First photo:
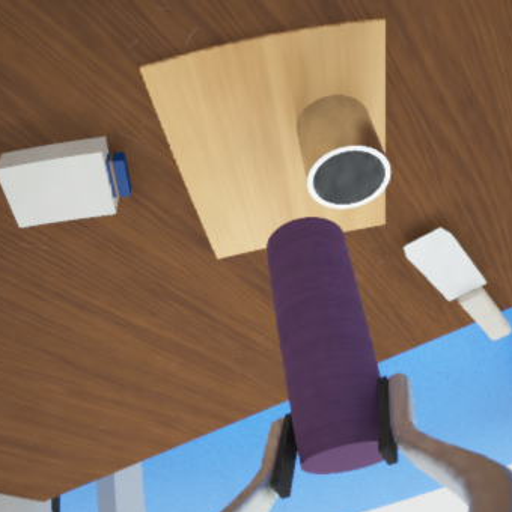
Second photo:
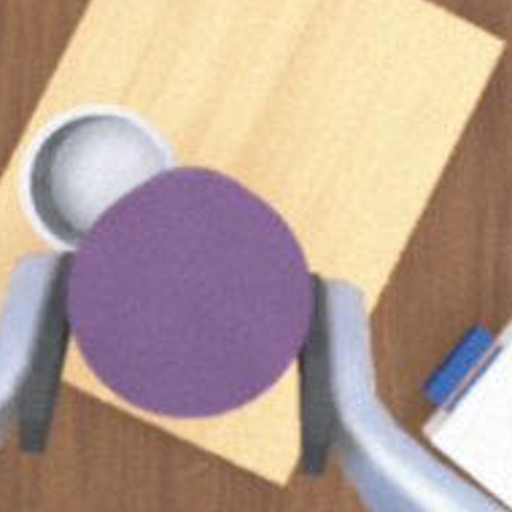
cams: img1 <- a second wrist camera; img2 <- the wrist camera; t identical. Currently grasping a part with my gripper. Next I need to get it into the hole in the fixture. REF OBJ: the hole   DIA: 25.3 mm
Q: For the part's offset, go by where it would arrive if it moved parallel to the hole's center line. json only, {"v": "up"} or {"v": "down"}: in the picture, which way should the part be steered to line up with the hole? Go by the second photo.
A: {"v": "up"}
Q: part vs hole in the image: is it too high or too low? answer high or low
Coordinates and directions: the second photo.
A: low
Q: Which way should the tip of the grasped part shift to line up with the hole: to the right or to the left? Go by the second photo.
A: left
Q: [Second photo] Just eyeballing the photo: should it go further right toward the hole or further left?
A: It should go further left.
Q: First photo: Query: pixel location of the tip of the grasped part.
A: [305, 244]
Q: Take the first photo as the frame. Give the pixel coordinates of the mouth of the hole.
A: [349, 178]
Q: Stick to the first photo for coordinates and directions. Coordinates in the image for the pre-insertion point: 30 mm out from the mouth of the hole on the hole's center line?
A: [368, 243]
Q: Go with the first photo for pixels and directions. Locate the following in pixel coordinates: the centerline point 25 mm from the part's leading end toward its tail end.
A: [319, 311]
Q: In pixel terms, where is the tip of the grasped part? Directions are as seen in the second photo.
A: [191, 241]
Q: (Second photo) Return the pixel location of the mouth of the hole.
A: [99, 183]
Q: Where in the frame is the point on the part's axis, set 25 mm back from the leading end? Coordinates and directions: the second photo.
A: [190, 256]
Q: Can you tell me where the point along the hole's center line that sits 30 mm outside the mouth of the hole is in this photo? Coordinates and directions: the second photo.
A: [83, 189]
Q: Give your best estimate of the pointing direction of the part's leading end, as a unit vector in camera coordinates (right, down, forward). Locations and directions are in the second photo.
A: [-0.07, -0.03, 1.00]
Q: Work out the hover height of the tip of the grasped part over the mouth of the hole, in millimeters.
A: 26
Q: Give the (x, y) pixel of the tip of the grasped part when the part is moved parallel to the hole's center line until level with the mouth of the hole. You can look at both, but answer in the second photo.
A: [191, 229]
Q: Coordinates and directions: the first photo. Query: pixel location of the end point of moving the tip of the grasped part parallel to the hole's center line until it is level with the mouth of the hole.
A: [295, 188]
